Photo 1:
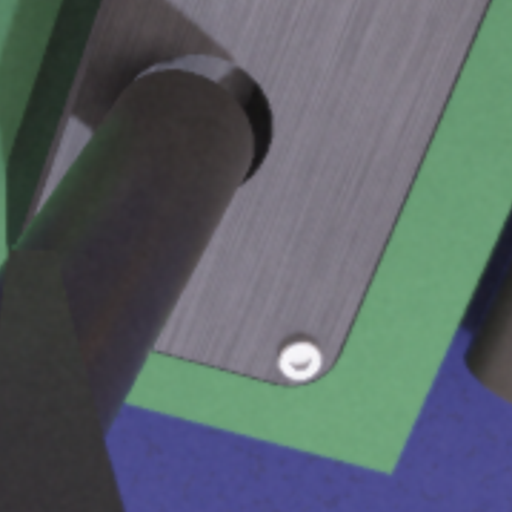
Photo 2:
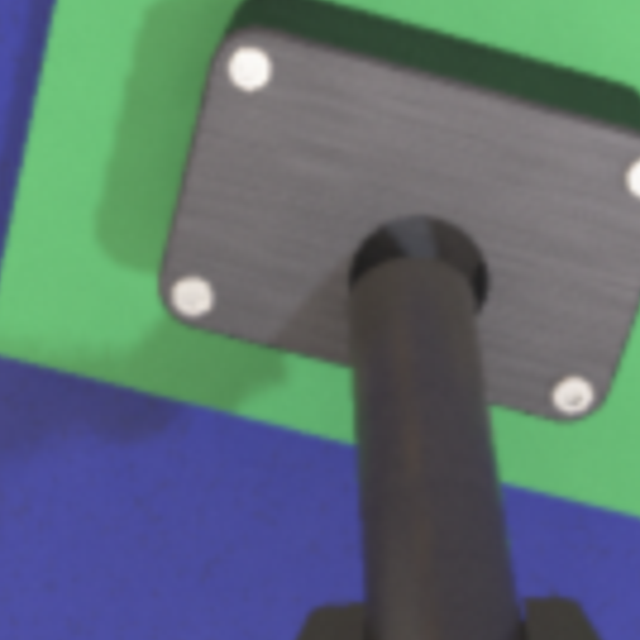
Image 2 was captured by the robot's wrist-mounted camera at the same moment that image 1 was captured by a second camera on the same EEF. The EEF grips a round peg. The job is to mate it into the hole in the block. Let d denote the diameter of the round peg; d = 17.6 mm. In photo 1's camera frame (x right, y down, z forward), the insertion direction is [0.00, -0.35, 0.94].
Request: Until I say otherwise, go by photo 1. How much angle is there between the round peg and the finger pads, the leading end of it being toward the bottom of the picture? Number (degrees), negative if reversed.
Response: -3

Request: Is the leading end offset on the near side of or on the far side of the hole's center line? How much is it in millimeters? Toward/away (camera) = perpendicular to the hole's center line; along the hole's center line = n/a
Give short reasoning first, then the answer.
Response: Photo 1: leading end at [181, 136], hole at [192, 129]
Photo 2: leading end at [410, 305], hole at [418, 282]
Let g be the gap along the axis, d the offset away from photo 1's camera, and s the offset to the right in photo 1
s ≈ -1.4 mm
In photo 1 it looks 0.4 mm out along the axis: 0.43 g + 0.9 d + 0.01 s = 0.4
In photo 2 it looks -1.2 mm across the axis (right is positive): 0.97 d - 0.24 s = -1.2
Solving: g = 4.3 mm, d = -1.6 mm
Answer: near side, 1.6 mm
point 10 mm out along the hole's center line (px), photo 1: [201, 166]
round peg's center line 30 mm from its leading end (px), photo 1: [102, 264]
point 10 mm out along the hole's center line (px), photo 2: [419, 308]
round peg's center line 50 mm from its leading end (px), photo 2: [441, 602]
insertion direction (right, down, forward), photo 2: [0.00, -0.35, 0.94]
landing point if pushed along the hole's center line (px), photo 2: [410, 294]
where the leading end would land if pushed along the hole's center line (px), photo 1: [178, 121]

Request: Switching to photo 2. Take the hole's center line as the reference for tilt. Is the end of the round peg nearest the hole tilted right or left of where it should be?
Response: left
